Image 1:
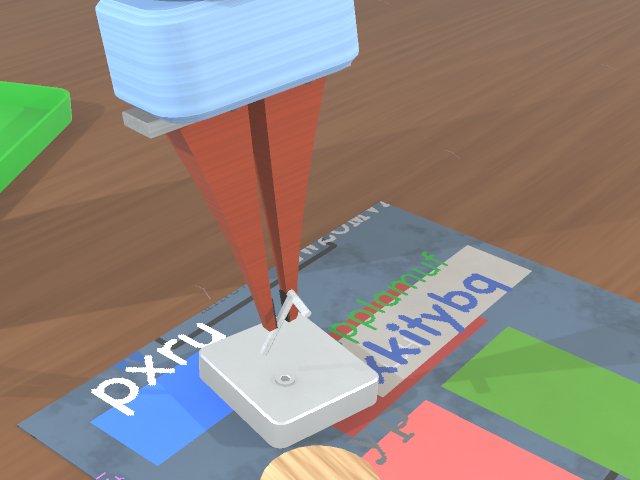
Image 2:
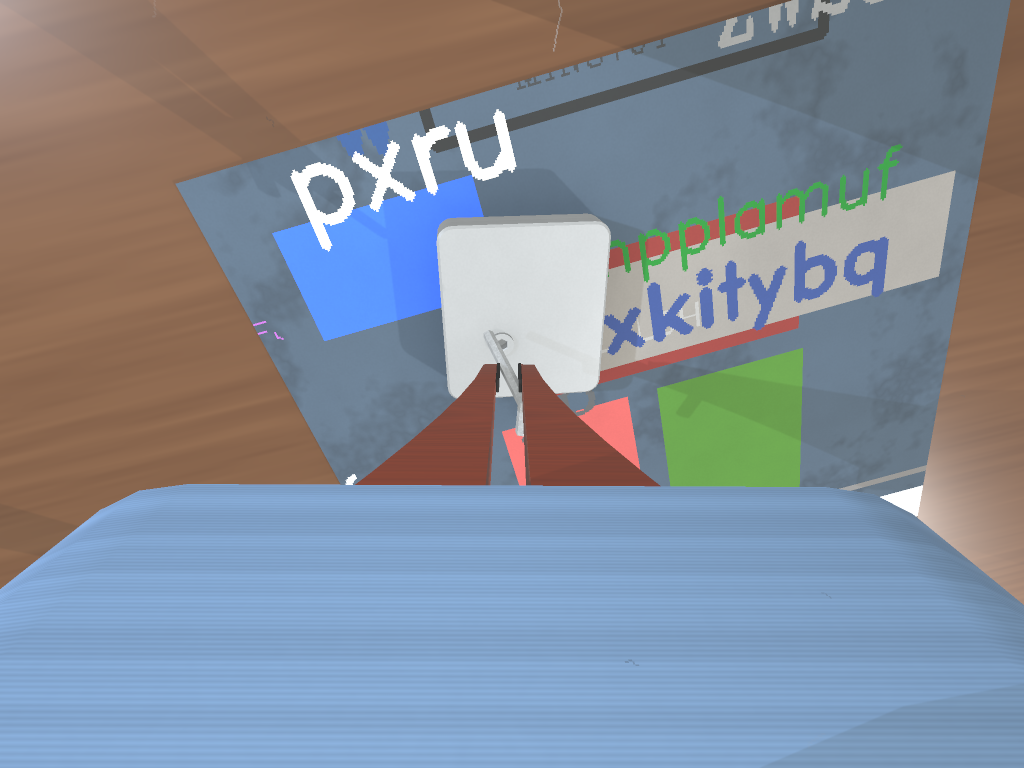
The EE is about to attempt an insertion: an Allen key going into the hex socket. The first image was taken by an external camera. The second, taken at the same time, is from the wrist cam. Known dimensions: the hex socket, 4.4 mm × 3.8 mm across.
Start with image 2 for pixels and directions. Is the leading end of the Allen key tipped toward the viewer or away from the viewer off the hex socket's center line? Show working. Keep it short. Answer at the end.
Leading end at [488, 333]
30 mm back along its center line: [518, 392]
If it were straight, that would be at [495, 374]
The difference has a component of 25.5 px away from the viewer
At about 2.92 px/mm, that's 25.5 / 2.92 = 8.7 mm
Its tail end leans asin(8.7 / 30) = 17° that way, so its leading end points toward the viewer
Final answer: toward
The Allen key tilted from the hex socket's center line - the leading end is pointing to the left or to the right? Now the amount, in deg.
left, 11 degrees
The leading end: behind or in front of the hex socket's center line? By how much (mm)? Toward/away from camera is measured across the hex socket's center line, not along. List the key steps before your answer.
Image 2: leading end at [488, 333], hex socket at [501, 345]
Image 1: leading end at [263, 353], hex socket at [285, 378]
Let g be the gap along the axis, d the offset away from image 2's camera, and s the offset to the right in image 2
s ≈ -4.0 mm
In image 2 it looks -4.8 mm out along the axis: 0.42 g + 0.91 d + 0.02 s = -4.8
In image 1 it looks 10.8 mm out along the axis: 0.78 g - 0.43 d + 0.45 s = 10.8
Solving: g = 10.6 mm, d = -10.1 mm
Final answer: in front, 10.1 mm
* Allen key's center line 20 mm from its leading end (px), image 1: [279, 321]
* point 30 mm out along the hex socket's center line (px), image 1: [286, 323]
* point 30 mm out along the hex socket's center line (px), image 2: [510, 383]
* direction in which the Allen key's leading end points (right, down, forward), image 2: [-0.34, -0.66, 0.67]
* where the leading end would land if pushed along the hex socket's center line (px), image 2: [485, 322]
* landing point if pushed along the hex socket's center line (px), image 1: [263, 371]
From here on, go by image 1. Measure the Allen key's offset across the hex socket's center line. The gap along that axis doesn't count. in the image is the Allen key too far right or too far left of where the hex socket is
too far left
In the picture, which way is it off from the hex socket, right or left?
left
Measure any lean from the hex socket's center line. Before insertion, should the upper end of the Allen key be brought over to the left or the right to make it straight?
left
